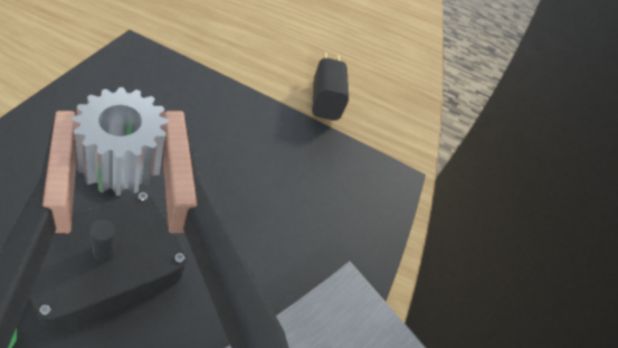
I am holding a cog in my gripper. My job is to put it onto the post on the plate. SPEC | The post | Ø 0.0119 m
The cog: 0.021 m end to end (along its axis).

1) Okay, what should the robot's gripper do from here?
Move the cog 8.0 mm left and 5.6 mm to the far side. Then guide it straight on.
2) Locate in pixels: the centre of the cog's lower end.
(119, 159)
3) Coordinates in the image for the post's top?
(102, 229)
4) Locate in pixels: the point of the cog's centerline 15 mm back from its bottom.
(120, 132)
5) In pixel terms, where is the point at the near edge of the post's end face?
(102, 240)
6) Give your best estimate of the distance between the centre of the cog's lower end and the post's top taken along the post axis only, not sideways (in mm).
63.4
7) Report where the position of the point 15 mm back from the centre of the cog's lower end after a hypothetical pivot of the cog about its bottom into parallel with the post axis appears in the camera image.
(119, 132)
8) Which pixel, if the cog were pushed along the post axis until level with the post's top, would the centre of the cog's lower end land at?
(119, 239)
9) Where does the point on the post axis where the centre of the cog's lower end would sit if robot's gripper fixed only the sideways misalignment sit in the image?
(97, 148)
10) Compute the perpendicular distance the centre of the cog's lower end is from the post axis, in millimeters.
9.8
